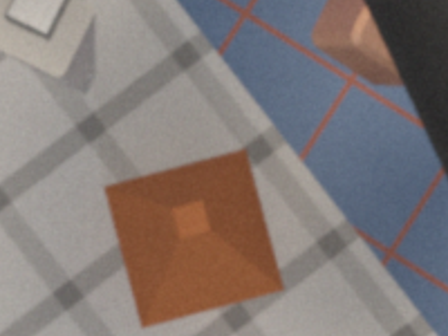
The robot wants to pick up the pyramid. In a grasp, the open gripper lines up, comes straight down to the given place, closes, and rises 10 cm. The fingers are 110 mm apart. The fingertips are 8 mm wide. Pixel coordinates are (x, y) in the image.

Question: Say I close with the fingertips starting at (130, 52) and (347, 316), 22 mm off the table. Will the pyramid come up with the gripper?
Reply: No.
